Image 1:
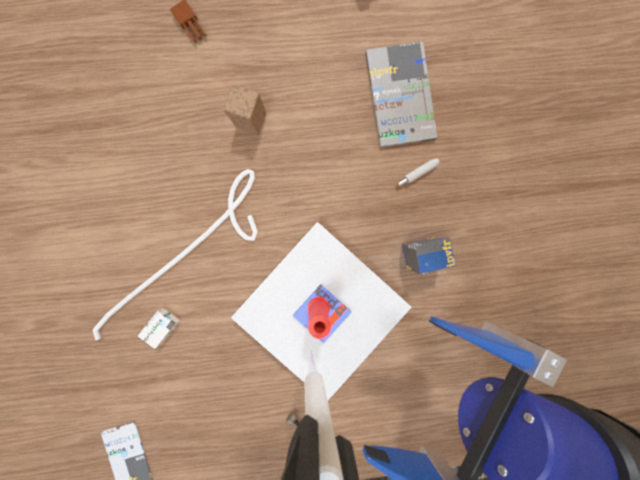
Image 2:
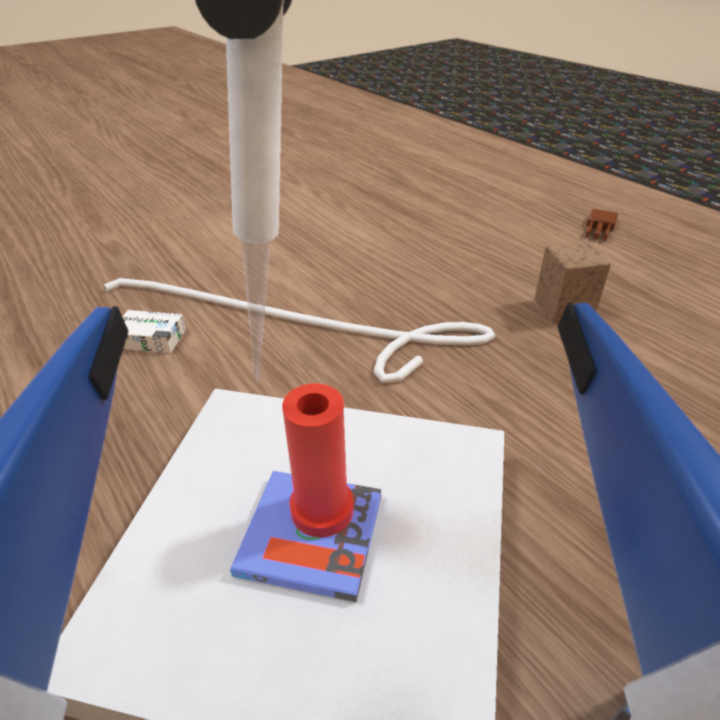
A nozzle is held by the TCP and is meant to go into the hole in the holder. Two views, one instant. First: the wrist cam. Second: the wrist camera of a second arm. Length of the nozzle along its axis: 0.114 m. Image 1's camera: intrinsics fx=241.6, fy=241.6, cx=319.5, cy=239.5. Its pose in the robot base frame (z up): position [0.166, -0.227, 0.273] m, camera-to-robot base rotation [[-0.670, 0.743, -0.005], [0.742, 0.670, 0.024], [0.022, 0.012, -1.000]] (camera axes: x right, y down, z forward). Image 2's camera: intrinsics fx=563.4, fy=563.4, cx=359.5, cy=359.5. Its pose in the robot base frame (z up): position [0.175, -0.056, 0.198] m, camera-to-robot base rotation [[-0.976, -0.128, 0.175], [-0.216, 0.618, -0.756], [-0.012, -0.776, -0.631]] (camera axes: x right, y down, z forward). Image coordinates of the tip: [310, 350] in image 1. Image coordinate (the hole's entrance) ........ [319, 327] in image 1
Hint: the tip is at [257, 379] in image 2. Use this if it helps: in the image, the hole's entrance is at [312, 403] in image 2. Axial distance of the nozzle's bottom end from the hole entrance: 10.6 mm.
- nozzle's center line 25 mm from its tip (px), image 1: [312, 364]
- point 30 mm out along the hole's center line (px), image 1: [320, 343]
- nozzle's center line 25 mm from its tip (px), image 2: [256, 309]
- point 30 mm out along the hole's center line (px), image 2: [305, 324]
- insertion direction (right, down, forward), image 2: [0.01, 0.78, 0.63]
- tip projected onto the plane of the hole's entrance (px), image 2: [261, 405]
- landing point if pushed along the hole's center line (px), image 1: [310, 344]
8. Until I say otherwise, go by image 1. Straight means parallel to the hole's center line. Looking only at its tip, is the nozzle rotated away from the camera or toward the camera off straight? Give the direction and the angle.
Away from the camera, 6°
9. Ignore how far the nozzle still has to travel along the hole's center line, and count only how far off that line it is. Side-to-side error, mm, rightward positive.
-7.2 mm
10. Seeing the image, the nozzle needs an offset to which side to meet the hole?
The right
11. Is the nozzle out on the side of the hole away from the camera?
Yes
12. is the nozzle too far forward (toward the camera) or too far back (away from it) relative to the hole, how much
too far back, 14.0 mm
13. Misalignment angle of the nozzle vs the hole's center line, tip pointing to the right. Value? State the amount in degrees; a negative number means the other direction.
-3
